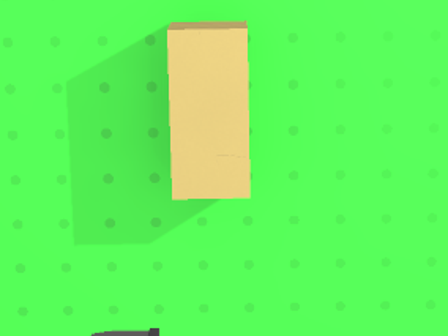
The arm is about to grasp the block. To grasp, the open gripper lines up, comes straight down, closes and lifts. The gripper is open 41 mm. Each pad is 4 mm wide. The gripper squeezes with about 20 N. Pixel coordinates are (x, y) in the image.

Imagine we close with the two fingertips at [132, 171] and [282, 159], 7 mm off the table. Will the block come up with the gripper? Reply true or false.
true
